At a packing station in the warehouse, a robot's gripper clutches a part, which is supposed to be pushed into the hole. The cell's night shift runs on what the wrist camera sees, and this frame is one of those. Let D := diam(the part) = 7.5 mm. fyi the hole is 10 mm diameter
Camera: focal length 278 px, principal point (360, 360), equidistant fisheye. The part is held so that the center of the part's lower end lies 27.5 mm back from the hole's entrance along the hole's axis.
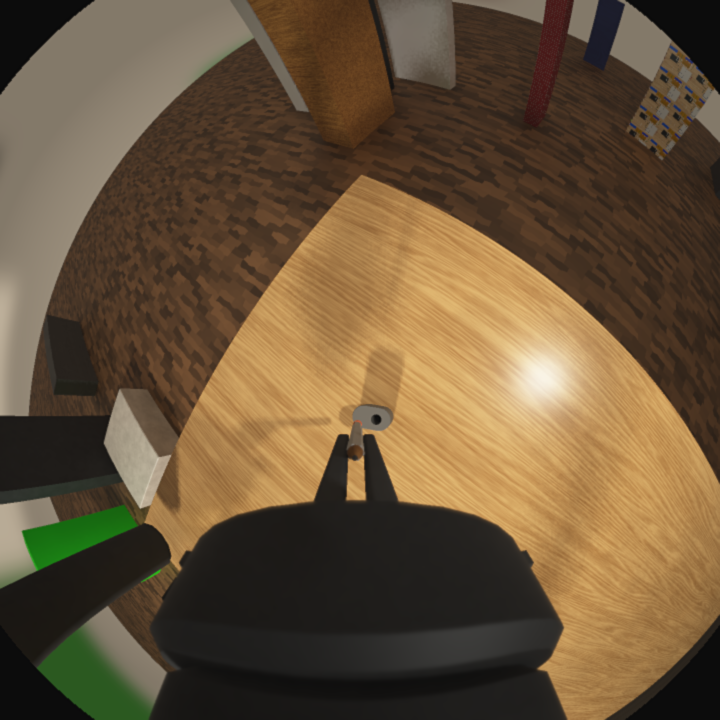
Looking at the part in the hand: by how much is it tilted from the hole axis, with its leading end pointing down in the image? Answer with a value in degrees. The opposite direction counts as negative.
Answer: 2

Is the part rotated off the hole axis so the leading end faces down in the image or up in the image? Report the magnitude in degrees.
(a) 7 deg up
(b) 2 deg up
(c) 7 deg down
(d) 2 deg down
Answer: d

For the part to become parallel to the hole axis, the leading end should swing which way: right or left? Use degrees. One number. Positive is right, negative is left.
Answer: 13

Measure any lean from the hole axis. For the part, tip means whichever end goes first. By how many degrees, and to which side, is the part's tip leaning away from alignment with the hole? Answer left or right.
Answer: 13 degrees, left

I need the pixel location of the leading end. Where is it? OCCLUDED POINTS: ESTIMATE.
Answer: (357, 424)

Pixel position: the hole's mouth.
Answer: (376, 419)

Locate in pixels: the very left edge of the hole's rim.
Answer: (370, 419)

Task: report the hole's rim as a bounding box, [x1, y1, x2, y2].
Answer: [370, 414, 381, 424]

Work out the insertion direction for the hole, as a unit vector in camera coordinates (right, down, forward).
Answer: [0.23, 0.10, 0.97]

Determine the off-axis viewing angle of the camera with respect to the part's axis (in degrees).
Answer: 5

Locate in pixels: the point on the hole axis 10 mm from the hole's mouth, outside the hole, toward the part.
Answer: (374, 420)

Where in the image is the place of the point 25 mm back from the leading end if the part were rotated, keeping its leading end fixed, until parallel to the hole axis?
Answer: (349, 428)

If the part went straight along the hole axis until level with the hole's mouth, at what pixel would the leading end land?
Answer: (364, 420)
